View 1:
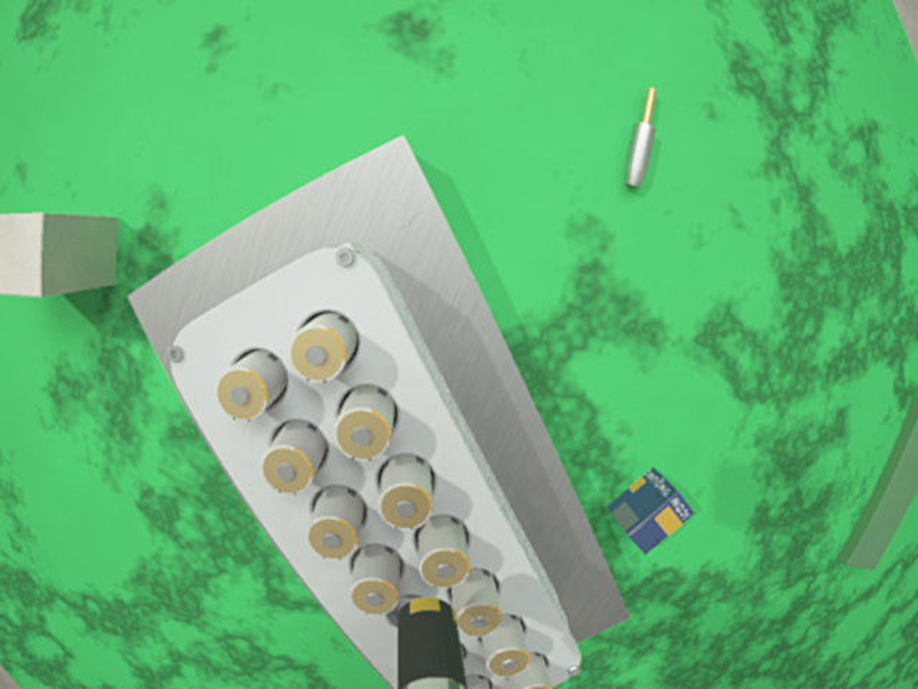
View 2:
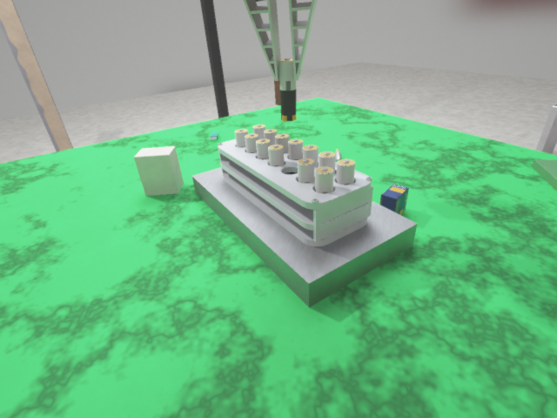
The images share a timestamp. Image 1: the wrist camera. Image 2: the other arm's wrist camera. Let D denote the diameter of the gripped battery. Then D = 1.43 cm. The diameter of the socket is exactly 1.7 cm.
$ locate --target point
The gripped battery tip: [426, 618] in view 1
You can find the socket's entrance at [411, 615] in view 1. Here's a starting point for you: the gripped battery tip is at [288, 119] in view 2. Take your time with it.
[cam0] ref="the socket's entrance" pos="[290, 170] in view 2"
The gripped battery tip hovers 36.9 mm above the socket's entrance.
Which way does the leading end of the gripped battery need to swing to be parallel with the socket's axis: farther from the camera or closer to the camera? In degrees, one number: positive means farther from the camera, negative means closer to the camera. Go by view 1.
0
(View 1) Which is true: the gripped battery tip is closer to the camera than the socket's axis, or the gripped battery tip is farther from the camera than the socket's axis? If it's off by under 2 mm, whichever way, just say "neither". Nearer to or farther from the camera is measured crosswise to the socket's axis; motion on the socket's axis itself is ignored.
closer
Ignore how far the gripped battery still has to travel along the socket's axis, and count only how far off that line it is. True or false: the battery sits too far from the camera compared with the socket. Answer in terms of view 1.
False
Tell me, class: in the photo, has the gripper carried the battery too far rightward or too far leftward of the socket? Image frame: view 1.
It has carried it too far rightward.
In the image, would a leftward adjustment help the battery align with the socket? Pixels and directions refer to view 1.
Yes
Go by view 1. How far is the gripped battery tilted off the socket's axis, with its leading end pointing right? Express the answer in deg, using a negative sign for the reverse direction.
-1
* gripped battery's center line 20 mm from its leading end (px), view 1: [431, 676]
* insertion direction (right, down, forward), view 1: [-0.08, -0.19, 0.98]
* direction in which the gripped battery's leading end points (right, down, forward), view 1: [-0.10, -0.18, 0.98]
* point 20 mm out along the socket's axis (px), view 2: [289, 149]
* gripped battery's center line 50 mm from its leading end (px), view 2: [287, 60]
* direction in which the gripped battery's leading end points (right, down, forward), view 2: [0.04, 0.86, 0.51]
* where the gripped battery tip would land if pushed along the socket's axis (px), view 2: [290, 157]
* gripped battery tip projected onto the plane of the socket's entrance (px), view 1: [423, 539]
